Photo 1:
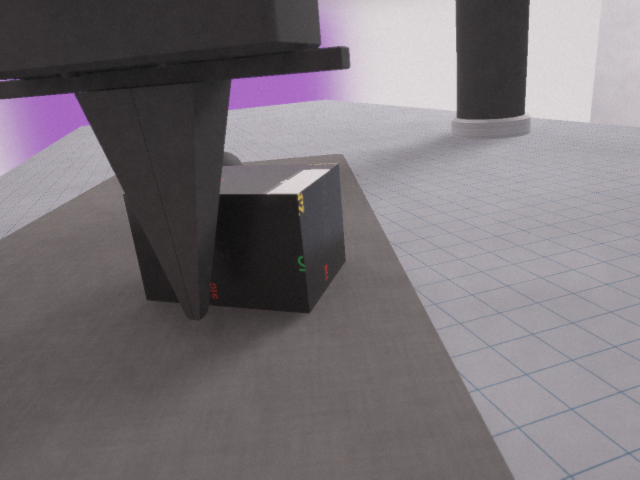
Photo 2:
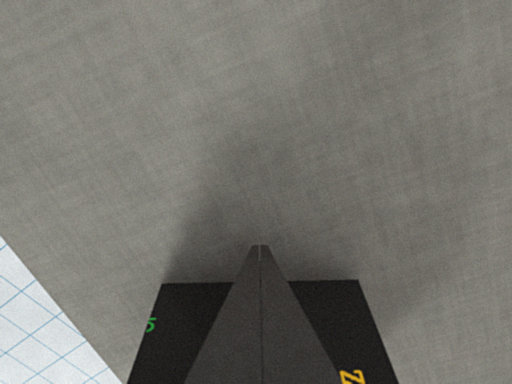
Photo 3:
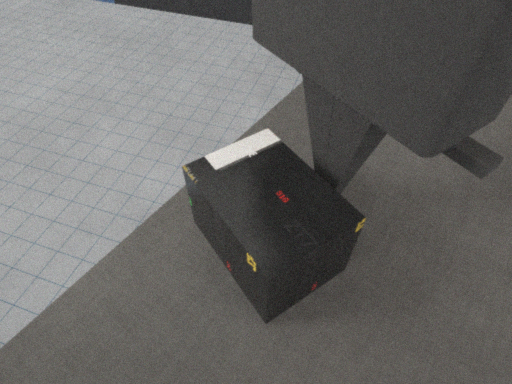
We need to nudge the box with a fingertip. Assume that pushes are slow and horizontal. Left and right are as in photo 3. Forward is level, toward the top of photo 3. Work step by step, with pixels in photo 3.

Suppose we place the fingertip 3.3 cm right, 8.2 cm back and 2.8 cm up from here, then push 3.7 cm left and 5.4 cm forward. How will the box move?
Center of mass: (266, 219)
Path: (445, 323) to (333, 215)
Looking along the push, its line passes 2.5 cm right of the center of mass.
Pushing on the right turns it counterclockwise.
Answer: It slides, and turns counterclockwise by about 15° (seen from above).
